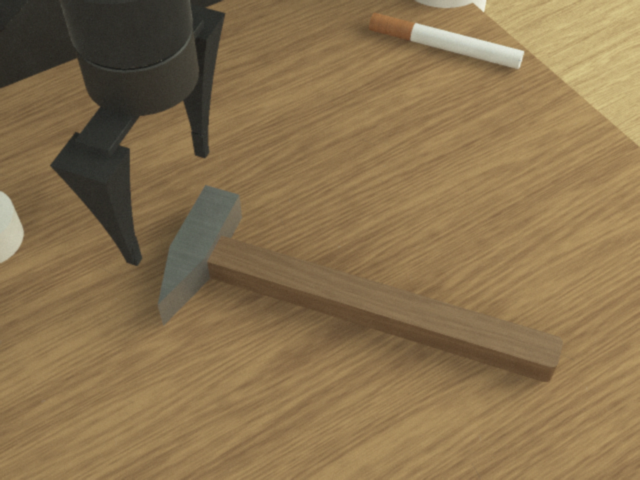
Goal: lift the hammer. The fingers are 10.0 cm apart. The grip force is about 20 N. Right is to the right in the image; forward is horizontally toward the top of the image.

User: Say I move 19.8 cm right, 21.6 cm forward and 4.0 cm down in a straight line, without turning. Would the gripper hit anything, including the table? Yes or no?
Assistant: Yes
